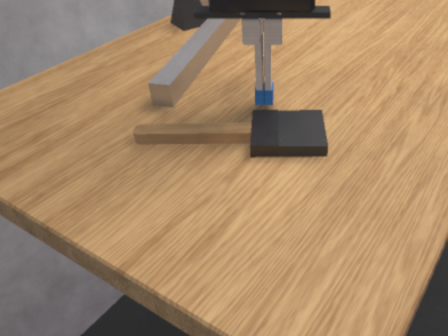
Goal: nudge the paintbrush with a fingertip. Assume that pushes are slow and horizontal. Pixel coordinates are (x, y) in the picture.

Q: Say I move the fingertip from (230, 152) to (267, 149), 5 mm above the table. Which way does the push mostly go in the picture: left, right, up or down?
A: right

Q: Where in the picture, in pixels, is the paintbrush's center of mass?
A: (254, 132)

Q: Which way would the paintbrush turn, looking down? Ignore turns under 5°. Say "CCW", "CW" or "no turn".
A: CCW
